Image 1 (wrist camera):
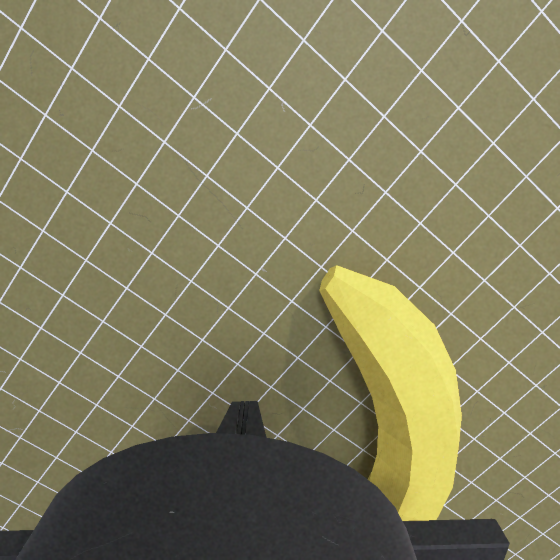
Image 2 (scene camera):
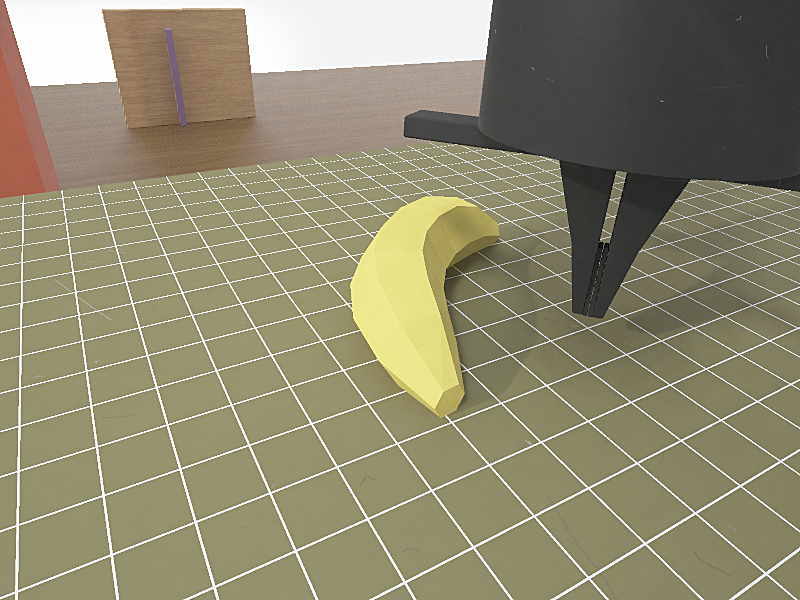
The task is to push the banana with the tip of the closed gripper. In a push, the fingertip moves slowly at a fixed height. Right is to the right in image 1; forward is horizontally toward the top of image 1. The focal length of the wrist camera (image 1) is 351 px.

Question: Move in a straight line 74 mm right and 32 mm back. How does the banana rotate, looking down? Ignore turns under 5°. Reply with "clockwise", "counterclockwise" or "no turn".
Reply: counterclockwise

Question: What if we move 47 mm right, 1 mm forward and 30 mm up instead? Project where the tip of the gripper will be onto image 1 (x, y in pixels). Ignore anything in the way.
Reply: (409, 471)
